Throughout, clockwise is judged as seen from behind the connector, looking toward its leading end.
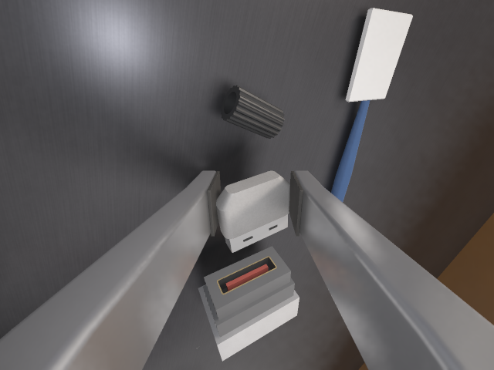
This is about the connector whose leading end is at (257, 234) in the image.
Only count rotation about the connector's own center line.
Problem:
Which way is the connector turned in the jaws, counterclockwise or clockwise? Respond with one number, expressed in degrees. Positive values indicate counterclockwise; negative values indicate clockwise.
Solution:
29
